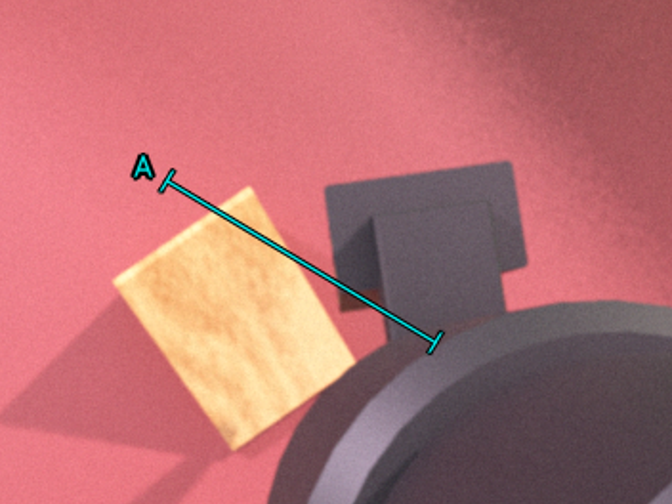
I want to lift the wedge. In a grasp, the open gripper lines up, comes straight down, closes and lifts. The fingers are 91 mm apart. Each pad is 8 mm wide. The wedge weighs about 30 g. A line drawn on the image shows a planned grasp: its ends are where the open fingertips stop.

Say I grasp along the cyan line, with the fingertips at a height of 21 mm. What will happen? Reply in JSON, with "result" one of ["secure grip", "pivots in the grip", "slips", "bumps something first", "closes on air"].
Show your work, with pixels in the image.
Open fingertips: (167, 181) and (435, 342)
Way in: clear.
The fingers overlap it by 12 mm from their tips.
They meet a corner or a slope.
That's too steep for friction to hold.
Answer: {"result": "slips"}
